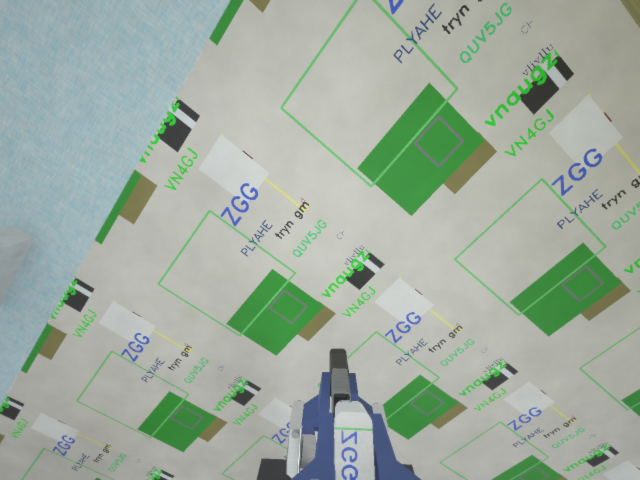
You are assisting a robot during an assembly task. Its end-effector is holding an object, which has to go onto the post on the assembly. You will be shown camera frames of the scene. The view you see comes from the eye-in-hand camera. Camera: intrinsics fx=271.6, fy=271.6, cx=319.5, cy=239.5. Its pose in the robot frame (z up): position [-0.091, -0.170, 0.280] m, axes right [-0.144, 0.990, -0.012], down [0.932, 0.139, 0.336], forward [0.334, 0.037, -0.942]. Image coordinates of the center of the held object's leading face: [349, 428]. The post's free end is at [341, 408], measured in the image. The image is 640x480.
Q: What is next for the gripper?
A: Swing the object's rear end 25° away from the viewer, pivoting on its leading end. Shift the object 3.1 mm to the left. Then push it straight on.
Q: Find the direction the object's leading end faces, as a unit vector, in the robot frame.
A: [0.68, 0.15, -0.72]
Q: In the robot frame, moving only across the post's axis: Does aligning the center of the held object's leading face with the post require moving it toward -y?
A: Yes
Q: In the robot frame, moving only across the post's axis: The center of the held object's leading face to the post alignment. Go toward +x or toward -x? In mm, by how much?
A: +x, 0.5 mm
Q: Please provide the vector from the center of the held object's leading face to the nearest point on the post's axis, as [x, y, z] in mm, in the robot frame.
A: [0.5, -3.0, 0.0]
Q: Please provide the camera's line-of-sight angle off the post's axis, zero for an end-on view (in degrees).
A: 32°
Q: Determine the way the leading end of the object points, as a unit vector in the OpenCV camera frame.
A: [0.06, 0.41, 0.91]
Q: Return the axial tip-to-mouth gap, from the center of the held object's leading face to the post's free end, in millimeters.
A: 13.8 mm
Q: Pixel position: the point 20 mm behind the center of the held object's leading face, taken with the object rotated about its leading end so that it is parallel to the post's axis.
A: [354, 465]
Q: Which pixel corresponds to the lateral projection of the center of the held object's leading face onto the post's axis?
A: [342, 428]
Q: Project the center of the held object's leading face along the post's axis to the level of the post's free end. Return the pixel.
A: [347, 408]
